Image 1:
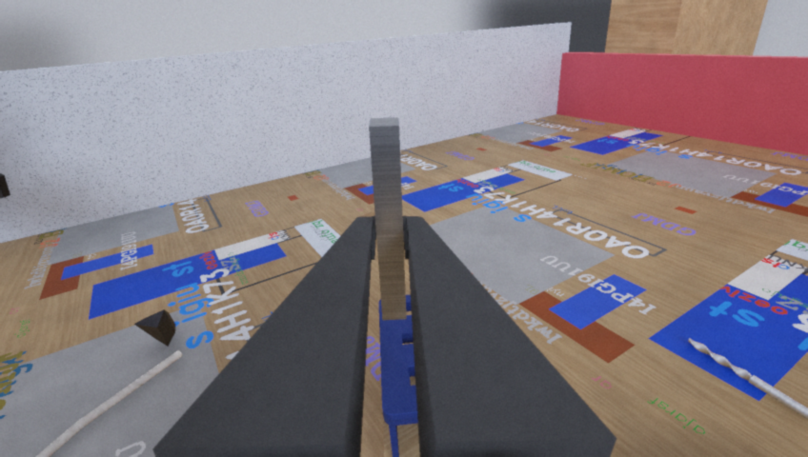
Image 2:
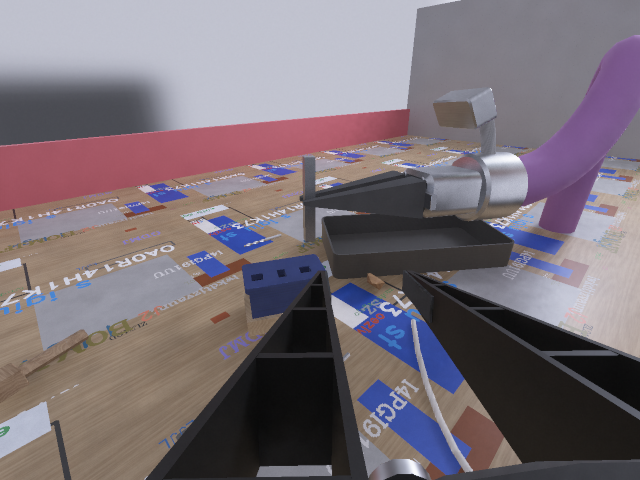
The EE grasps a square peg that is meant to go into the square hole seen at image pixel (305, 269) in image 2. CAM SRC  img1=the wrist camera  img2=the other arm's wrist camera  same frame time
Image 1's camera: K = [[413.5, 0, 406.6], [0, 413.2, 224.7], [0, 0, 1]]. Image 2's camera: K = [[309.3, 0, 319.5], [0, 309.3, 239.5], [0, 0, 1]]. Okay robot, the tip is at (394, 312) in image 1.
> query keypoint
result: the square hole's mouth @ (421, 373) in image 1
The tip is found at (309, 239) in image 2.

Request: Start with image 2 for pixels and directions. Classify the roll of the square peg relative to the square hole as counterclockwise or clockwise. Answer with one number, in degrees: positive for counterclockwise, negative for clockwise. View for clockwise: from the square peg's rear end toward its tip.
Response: -3
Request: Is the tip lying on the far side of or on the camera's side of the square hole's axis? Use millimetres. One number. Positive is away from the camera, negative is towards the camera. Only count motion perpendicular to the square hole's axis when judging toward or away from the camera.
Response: -8.9
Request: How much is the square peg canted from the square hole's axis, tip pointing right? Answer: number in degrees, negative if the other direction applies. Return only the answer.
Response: -1
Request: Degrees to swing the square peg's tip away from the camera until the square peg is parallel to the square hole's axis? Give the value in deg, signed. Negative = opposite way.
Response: 2
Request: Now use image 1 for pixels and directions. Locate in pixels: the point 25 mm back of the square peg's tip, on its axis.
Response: (391, 263)
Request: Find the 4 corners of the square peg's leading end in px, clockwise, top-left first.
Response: (384, 306), (404, 305), (405, 319), (383, 320)
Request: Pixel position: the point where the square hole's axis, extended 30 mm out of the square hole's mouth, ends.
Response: (418, 323)
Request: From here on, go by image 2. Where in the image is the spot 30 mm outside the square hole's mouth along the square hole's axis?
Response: (304, 244)
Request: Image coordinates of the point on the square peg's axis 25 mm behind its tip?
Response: (309, 216)
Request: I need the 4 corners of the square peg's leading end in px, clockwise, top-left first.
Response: (304, 238), (312, 237), (314, 241), (305, 241)
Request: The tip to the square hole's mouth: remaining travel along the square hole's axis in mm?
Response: 39.7 mm
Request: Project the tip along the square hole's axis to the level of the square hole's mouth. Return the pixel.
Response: (310, 273)
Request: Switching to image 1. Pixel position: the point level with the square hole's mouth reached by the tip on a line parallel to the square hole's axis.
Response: (400, 381)
